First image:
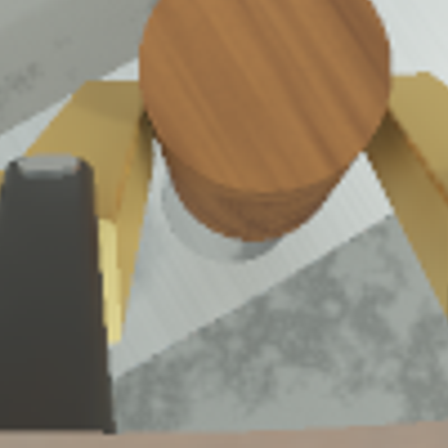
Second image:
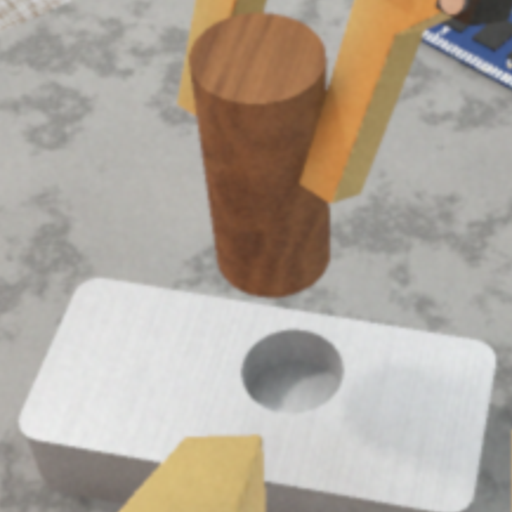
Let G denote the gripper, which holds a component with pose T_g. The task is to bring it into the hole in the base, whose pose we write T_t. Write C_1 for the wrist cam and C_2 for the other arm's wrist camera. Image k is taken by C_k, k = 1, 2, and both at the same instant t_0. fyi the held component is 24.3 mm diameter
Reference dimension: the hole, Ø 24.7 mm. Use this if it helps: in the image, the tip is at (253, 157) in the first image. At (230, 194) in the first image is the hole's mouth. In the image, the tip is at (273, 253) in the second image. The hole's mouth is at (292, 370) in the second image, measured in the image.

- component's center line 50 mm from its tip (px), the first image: (264, 73)
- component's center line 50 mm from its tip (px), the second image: (259, 72)
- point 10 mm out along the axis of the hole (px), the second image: (290, 345)
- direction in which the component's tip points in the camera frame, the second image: [-0.02, 0.59, 0.80]
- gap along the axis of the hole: 41 mm
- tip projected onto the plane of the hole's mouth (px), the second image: (282, 363)
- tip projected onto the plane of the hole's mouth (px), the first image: (247, 193)
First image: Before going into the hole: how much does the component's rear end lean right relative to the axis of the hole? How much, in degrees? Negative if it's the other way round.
0
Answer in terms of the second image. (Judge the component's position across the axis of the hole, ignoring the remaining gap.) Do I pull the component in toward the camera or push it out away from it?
Pull it in toward the camera, 2 mm.
